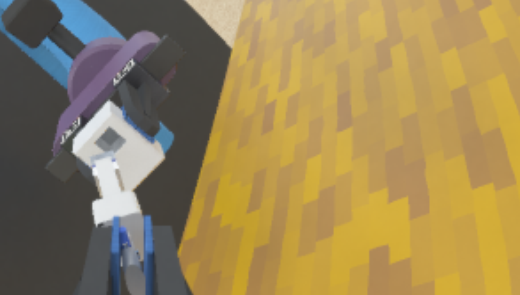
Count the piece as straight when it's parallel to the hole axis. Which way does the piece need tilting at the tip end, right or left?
Right

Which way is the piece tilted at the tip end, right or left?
Left

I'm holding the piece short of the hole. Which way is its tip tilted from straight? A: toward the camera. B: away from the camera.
A

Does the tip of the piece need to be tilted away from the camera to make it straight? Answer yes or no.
yes

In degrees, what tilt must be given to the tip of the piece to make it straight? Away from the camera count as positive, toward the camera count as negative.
+4°

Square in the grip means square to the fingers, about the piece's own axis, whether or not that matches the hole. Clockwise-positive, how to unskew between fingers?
+13°

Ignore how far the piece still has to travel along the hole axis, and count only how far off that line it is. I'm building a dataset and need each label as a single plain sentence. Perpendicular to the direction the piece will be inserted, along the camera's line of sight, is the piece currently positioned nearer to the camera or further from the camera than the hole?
It is positioned nearer to the camera.

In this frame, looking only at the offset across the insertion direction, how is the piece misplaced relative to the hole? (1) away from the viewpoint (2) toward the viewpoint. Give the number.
2

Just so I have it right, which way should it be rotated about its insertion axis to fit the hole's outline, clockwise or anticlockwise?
Anticlockwise

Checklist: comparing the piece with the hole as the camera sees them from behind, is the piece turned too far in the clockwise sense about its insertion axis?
Yes

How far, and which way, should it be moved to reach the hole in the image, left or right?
3.2 mm right

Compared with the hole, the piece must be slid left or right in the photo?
Right

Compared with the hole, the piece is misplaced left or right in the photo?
Left
